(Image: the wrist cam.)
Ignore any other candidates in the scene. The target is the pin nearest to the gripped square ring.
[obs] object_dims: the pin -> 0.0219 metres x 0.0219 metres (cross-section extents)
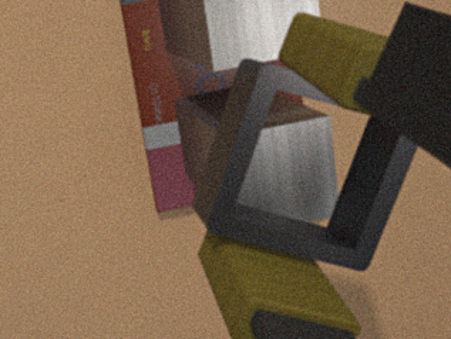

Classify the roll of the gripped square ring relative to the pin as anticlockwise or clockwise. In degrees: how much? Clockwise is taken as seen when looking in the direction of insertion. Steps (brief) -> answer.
Across its leading end, its midline runs from (264, 229) to (319, 77)
Matched to the pin, that would run from (300, 230) to (281, 76)
So it's rolled about 27° clockwise
Answer: 27° clockwise
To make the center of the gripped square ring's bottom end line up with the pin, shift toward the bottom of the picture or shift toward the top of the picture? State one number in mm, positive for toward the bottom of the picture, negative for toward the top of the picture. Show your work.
Leading end at (291, 155), pin at (283, 177)
Gap along the axis ≈ 6.4 mm
Pushed straight on, it lands at (279, 148)
Its miss has a component of 29.1 px toward the top of the picture
Scale that way ≈ 4.73 px/mm
Offset = 29.1 / 4.73 = 6.2 mm
Answer: 6.2
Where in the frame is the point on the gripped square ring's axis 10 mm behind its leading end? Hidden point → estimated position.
(311, 168)
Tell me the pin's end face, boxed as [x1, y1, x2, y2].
[223, 115, 340, 236]
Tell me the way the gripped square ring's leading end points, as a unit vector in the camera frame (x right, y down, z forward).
[-0.02, -0.24, 0.97]
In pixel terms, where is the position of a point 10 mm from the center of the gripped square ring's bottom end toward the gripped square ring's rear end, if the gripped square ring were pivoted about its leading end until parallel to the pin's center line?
(311, 168)
